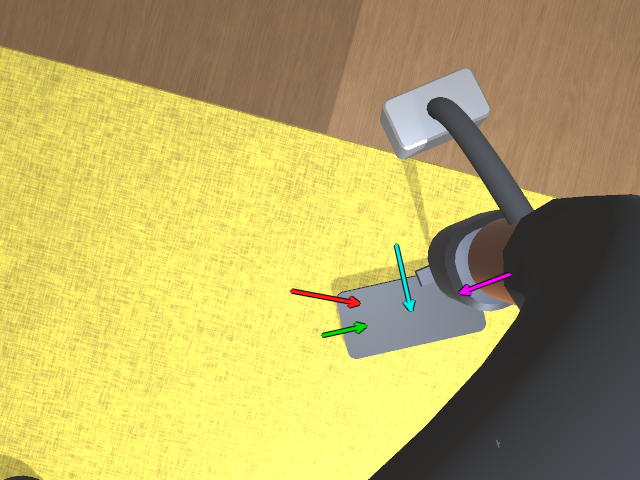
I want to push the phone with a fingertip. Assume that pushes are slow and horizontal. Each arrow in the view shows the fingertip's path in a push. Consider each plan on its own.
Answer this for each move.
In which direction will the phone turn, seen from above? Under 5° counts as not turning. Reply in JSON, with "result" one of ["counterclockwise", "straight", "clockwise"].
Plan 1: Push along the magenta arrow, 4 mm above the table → {"result": "straight"}
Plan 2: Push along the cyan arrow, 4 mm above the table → {"result": "straight"}
